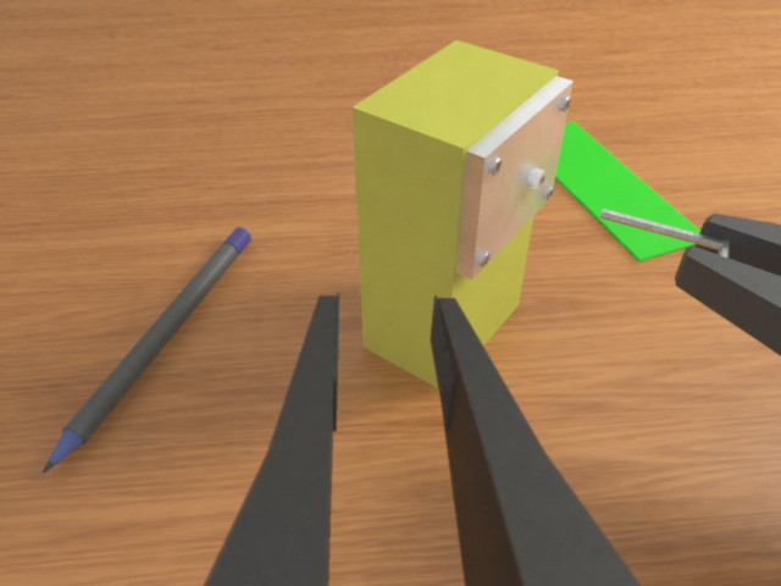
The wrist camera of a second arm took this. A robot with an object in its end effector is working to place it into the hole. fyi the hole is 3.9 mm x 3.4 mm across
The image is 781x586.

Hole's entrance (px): [542, 180]
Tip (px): [601, 213]
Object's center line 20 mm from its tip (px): [664, 230]
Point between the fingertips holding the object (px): [690, 247]
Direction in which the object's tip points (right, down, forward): [-0.91, -0.30, 0.30]
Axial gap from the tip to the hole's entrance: 21.8 mm
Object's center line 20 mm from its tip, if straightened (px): [661, 236]
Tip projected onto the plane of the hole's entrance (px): [540, 190]

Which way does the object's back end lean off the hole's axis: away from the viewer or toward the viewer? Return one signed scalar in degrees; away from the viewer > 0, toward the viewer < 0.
10

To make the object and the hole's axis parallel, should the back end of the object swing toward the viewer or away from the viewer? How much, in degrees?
Toward, 10°

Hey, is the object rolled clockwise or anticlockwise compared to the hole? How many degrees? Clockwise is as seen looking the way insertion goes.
Unclear from this view: somewhere between 9° clockwise and 48° anticlockwise. A closer look or another angle would help.

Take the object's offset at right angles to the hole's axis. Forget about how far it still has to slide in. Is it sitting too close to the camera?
No

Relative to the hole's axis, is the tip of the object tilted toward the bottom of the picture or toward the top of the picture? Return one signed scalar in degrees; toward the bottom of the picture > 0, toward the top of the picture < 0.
6

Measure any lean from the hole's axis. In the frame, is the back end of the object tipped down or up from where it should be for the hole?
up
